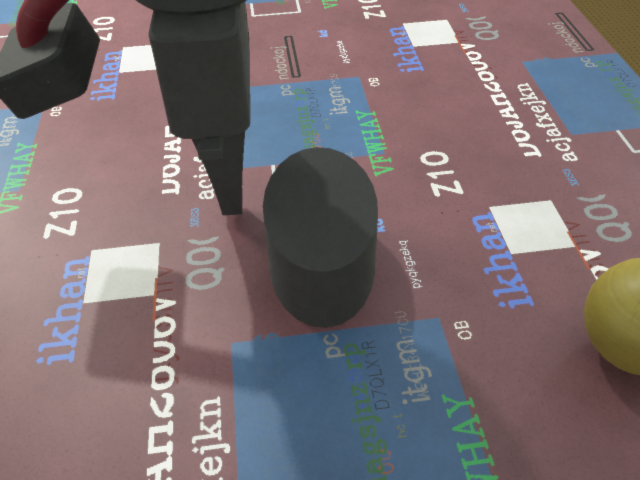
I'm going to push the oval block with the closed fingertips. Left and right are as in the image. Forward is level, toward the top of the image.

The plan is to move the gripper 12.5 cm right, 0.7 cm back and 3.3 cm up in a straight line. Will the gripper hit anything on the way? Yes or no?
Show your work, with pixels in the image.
Path of the gripper's tip: [232, 207] to [445, 168]
Height above the table: 0.5 cm to 3.8 cm
After 2.1 cm, a finger hits the oval block at [276, 168].
Answer: Yes
